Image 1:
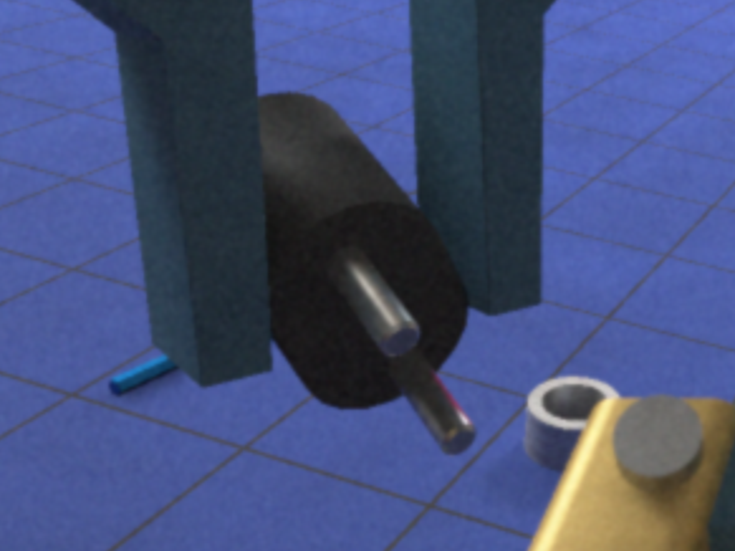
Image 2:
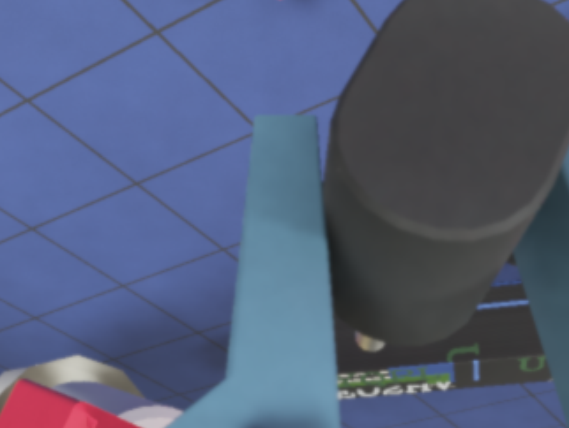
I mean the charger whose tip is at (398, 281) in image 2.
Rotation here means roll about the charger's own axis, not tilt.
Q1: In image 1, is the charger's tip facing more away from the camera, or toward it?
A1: toward

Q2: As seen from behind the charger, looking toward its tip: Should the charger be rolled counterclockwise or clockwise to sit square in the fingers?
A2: counterclockwise

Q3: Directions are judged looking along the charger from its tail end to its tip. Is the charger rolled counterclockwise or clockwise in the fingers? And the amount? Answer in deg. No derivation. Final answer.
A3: clockwise, 28°

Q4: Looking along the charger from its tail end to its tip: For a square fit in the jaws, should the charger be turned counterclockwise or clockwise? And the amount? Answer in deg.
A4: counterclockwise, 28°
